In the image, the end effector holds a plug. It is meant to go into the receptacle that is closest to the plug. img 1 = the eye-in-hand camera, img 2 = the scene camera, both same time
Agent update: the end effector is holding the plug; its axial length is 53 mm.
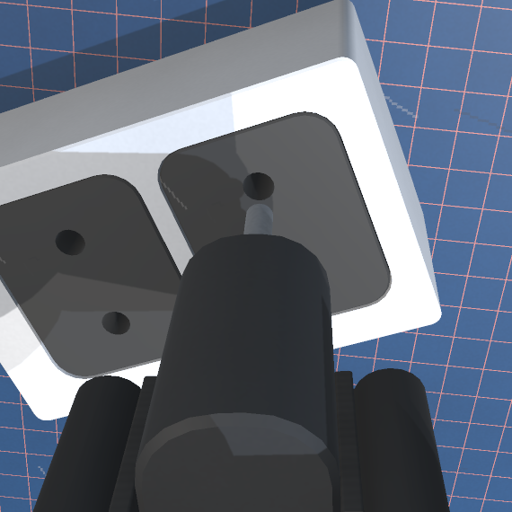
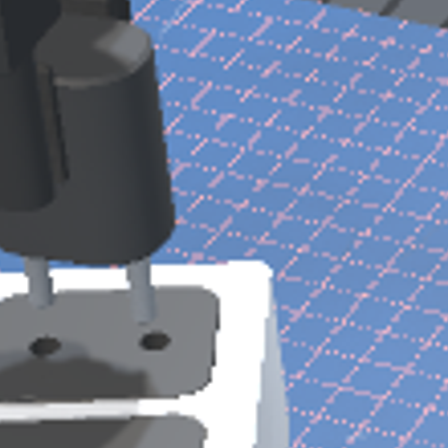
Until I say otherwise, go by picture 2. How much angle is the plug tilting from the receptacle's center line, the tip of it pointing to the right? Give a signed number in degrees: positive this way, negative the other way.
-1
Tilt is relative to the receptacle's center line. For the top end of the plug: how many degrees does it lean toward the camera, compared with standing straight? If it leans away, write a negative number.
-3°
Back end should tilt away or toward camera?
toward
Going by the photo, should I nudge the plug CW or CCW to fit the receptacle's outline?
Nudge it 18° CCW.
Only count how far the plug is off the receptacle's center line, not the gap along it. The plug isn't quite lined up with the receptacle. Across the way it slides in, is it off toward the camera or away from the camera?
toward
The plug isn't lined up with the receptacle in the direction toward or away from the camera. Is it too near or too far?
Too near
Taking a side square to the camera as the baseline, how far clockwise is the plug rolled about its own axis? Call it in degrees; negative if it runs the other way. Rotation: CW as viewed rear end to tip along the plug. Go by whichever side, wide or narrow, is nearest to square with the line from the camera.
28
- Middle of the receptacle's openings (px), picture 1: (277, 231)
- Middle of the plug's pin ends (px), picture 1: (262, 263)
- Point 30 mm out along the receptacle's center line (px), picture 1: (262, 341)
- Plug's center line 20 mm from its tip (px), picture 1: (256, 339)
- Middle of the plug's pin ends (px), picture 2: (93, 310)
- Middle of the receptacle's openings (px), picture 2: (100, 343)
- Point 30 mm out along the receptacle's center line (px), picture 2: (77, 202)
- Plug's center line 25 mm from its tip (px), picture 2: (75, 187)
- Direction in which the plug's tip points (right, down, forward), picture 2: [0.02, 0.82, 0.57]
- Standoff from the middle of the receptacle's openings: 8.8 mm
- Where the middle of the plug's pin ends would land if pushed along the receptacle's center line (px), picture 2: (100, 351)
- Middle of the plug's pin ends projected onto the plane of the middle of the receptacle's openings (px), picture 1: (267, 235)
